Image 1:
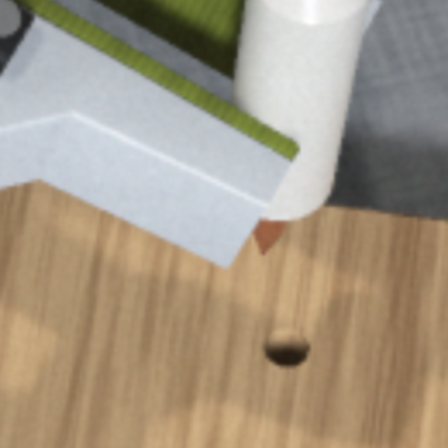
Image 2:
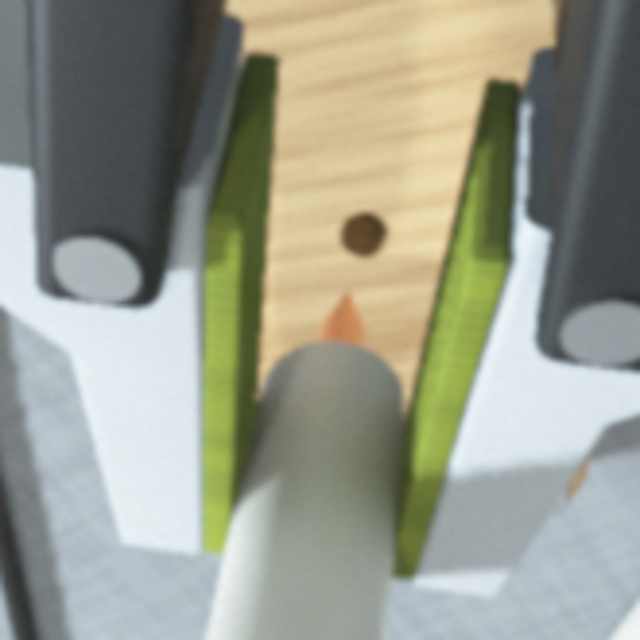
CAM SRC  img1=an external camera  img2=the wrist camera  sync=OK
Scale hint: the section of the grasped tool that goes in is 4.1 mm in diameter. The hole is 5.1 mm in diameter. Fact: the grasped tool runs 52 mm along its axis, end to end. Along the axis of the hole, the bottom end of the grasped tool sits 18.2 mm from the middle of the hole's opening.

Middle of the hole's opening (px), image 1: [286, 347]
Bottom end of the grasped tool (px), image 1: [263, 252]
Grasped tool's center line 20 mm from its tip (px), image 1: [281, 149]
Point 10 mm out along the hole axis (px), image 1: [291, 299]
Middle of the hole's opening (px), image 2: [364, 235]
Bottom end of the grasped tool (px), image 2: [348, 294]
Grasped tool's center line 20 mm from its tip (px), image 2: [327, 434]
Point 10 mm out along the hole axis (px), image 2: [357, 284]
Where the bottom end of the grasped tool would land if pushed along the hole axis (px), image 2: [361, 203]
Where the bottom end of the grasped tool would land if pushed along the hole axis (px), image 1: [255, 341]
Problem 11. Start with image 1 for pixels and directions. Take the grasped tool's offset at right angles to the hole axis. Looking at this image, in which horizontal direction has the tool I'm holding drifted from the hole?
To the left.
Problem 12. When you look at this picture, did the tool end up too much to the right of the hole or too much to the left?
left
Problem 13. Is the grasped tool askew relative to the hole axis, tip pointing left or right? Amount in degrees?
2.9° left
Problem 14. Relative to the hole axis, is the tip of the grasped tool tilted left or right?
Left
